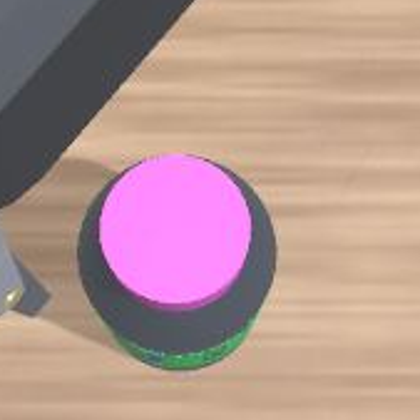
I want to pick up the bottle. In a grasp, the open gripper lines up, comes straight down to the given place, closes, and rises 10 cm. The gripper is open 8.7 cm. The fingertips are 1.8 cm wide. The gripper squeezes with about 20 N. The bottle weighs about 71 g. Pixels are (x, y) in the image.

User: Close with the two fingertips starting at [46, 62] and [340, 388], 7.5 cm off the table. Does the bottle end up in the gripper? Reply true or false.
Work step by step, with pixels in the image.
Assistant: Way in: clear.
The fingers overlap it by 1.2 cm from their tips.
Width at the pads: 2.7 cm
Once gripped, the pads press on it head-on.
Weight: about 71 g
Center of mass: [178, 268], 0.5 cm horizontally from the middle of where it's gripped
The pads can hold that.
Answer: true
